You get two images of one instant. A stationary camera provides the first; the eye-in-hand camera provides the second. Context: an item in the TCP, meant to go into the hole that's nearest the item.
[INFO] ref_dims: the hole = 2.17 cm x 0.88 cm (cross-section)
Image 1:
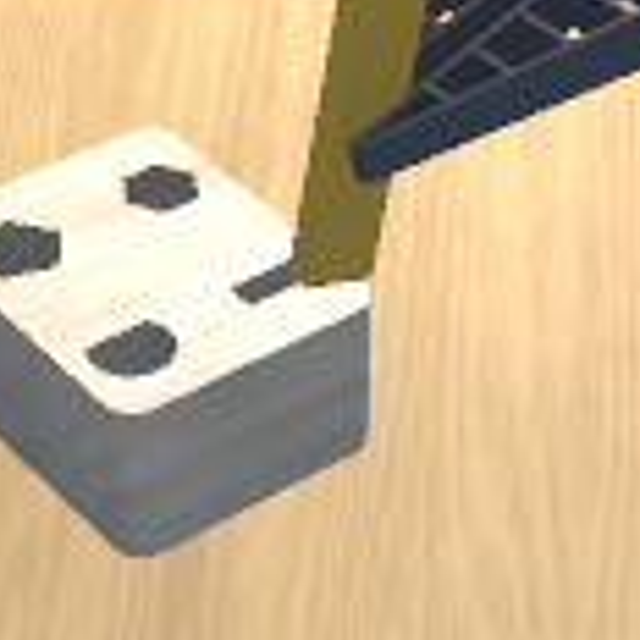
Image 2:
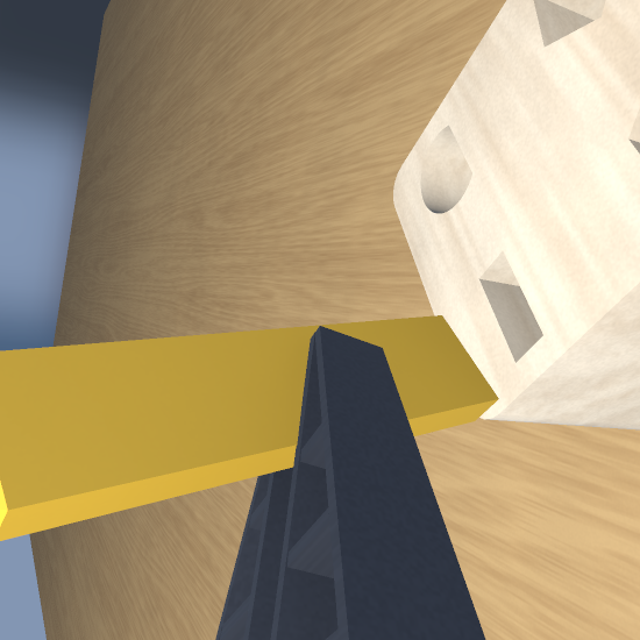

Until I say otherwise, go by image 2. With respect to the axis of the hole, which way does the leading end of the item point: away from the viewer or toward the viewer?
away

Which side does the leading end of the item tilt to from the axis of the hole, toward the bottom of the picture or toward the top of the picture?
up

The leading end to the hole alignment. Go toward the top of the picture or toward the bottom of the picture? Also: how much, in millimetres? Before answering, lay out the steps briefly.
Leading end at (460, 366), hole at (509, 305)
Gap along the axis ≈ 5.7 mm
Pushed straight in, it lands at (483, 369)
Its miss has a component of 67.1 px toward the bottom of the picture
Scale that way ≈ 4.99 px/mm
Offset = 67.1 / 4.99 = 13.4 mm
Answer: 13.4 mm up

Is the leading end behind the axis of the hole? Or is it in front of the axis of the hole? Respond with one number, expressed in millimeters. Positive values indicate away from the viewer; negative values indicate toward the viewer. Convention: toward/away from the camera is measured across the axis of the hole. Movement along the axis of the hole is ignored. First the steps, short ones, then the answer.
Image 2: leading end at (460, 366), hole at (509, 305)
Image 1: leading end at (329, 278), hole at (275, 280)
Let g be the gap along the axis, d the offset away from image 2's camera, and s the offset downward in image 2
s ≈ 13.4 mm
In image 2 it looks 7.3 mm out along the axis: 0.76 g + 0.64 d - 0.04 s = 7.3
In image 1 it looks 0.5 mm out along the axis: 0.79 g - 0.61 d - 0.06 s = 0.5
Solving: g = 5.8 mm, d = 5.4 mm
Answer: +5.4
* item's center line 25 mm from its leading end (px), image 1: (348, 180)
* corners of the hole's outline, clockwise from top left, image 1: (227, 288), (299, 255), (322, 273), (250, 306)
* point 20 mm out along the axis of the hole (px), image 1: (274, 213)
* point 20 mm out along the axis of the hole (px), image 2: (425, 291)
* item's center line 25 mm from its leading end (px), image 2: (371, 381)
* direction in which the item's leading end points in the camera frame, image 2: [0.74, -0.02, 0.68]
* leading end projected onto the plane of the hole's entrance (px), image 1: (329, 297)

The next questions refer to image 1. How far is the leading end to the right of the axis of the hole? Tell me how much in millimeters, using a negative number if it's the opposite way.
+13.0

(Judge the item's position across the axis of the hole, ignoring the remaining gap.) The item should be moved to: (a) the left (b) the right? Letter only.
a

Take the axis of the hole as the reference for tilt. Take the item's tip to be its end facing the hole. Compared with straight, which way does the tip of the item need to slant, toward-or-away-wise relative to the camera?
Away from the camera
